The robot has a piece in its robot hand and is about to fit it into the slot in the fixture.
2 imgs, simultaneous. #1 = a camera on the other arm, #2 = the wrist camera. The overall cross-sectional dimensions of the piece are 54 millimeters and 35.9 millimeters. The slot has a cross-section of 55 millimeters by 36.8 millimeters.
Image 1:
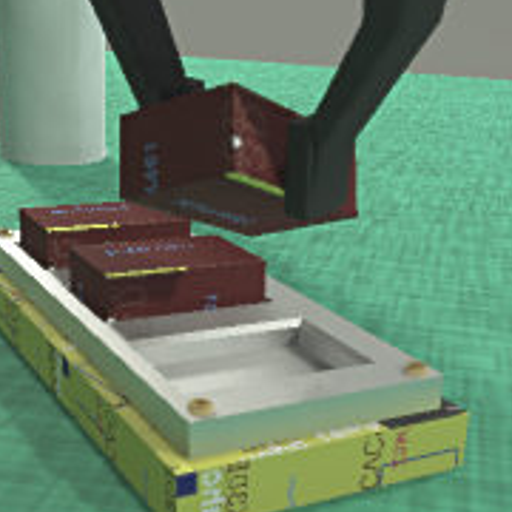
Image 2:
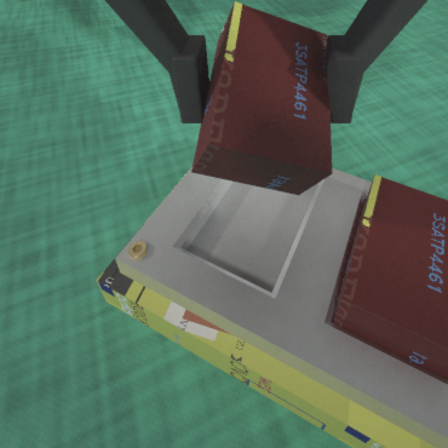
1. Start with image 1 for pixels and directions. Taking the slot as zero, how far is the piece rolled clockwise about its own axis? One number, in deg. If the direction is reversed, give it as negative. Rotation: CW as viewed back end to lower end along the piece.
-24
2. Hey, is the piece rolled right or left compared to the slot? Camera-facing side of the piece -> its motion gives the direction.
Right
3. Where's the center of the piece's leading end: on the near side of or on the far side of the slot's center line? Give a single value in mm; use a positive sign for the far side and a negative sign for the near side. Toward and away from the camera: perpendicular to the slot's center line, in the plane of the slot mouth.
-9
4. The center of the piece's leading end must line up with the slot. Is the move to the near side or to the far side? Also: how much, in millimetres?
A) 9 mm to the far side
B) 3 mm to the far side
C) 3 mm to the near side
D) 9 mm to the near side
A
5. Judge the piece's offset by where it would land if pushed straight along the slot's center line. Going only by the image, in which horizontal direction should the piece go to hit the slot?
Rightward
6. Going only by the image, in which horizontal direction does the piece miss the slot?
Leftward
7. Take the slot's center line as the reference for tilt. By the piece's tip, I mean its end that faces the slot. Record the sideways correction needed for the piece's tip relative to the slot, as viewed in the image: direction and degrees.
Left, 4°
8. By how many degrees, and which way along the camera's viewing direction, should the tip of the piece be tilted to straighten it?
27° away from the camera
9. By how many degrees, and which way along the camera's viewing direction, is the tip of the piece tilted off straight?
27° toward the camera
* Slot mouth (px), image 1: [249, 351]
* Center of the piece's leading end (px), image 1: [244, 209]
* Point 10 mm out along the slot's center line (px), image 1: [250, 318]
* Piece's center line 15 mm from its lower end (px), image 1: [243, 152]
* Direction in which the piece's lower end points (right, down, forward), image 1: [0.02, 1.00, -0.09]
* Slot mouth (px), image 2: [257, 207]
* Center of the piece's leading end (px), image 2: [254, 111]
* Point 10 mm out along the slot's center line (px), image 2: [258, 191]
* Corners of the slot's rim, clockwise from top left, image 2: [247, 149], [320, 176], [272, 290], [180, 244]
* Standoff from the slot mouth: 43 mm
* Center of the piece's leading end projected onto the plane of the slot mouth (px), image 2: [251, 189]
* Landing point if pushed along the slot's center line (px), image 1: [237, 363]
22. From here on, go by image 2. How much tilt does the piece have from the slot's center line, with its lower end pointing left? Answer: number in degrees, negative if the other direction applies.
19
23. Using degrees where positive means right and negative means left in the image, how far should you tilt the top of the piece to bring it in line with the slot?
-19°
